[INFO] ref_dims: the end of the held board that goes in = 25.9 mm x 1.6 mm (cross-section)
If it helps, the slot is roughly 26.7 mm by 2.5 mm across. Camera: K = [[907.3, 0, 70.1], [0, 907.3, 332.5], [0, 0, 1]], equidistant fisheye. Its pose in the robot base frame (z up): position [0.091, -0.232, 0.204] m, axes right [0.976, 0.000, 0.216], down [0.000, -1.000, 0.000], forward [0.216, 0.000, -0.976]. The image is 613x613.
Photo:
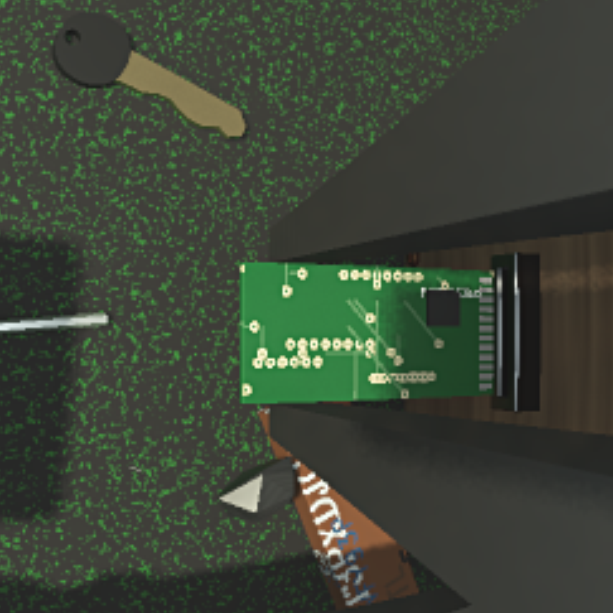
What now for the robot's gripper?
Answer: It's lined up and straight, so slide it straight in.

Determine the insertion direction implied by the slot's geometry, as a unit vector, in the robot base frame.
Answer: [1.00, 0.00, 0.00]

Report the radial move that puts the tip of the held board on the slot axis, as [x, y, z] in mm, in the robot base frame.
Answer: [0.0, 0.1, 0.1]
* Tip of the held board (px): [491, 332]
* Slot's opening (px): [503, 332]
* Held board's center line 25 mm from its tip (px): [395, 332]
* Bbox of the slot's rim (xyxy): [499, 268, 506, 395]
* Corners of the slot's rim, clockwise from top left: [499, 269], [506, 268], [506, 395], [499, 395]
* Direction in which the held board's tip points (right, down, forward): [0.98, 0.00, 0.22]
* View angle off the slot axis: 50°

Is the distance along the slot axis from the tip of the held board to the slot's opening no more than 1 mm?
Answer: No
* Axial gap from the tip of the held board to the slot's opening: 3.2 mm
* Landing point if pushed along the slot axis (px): [503, 332]
